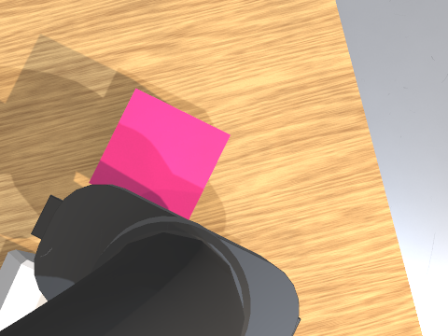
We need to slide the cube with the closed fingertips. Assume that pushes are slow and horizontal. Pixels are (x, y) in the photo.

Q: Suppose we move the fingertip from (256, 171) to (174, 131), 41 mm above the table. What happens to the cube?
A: It slides, and turns counterclockwise by about 30° (seen from above).

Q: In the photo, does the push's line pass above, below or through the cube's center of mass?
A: Above it

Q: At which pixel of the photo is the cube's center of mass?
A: (159, 160)

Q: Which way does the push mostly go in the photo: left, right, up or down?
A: left
